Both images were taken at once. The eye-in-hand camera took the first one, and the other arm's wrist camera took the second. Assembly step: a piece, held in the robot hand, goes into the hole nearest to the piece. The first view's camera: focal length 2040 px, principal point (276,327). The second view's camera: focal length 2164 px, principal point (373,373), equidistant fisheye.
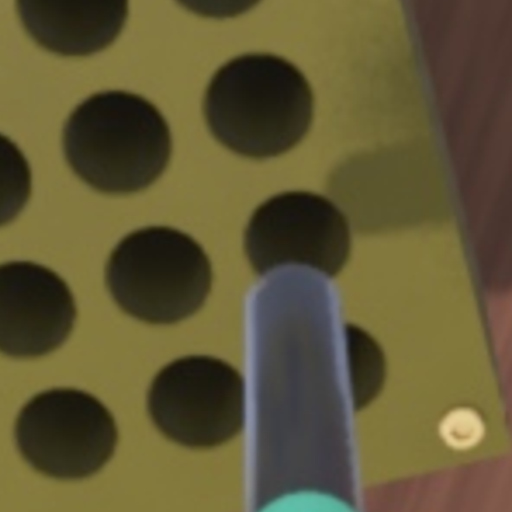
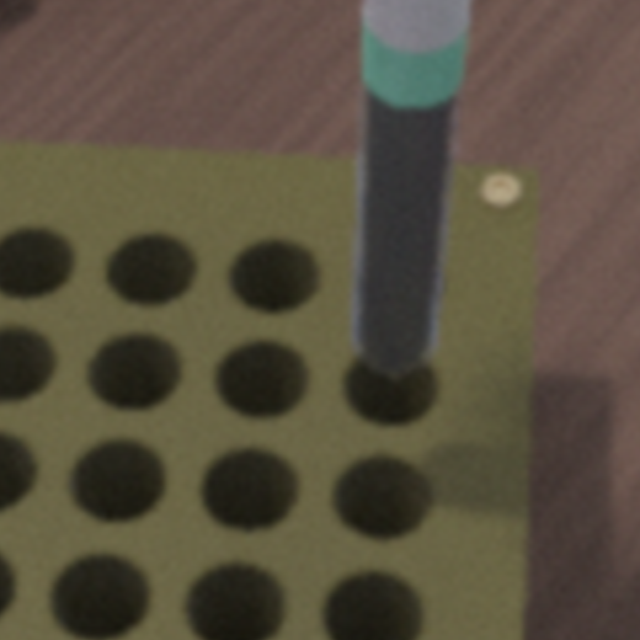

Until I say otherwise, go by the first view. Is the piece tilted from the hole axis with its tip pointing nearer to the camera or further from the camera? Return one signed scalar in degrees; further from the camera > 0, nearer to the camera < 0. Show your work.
If it were straight, the piece would be seen about 23° from end-on
It's seen about 24° from end-on
Its back end leans 24 - 23 = 1° further from the camera, so its tip points nearer to the camera
So: -1
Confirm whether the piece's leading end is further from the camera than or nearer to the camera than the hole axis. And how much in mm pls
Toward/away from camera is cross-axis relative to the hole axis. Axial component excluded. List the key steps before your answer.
The first view: tip at (293,304), hole at (298,242)
The second view: tip at (393,342), hole at (382,496)
Let g be the gap along the axis, d the offset away from the first view's camera, and s the offset to the right in the first view
s ≈ -0.3 mm
In the first view it looks 6.6 mm out along the axis: 0.36 g + 0.93 d = 6.6
In the second view it looks 18.7 mm out along the axis: 0.52 g - 0.8 d - 0.3 s = 18.7
Solving: g = 29.3 mm, d = -4.2 mm
So: 4.2 mm nearer
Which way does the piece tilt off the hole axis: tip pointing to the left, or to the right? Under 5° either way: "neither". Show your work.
Tip at (293,304)
30 mm back along its center line: (300,433)
If it were straight, that would be at (288,428)
The difference has a component of 12.1 px to the right
At about 10.59 px/mm, that's 12.1 / 10.59 = 1.1 mm
Its back end leans asin(1.1 / 30) = 2° that way, so its tip points to the left
So: neither
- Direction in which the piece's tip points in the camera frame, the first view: [-0.02, -0.41, 0.91]
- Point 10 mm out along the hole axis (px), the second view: (383,455)
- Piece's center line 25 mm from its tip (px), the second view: (402,219)
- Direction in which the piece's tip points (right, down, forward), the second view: [-0.03, 0.54, 0.84]
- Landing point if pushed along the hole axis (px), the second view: (391,470)
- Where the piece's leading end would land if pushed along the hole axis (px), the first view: (296,210)
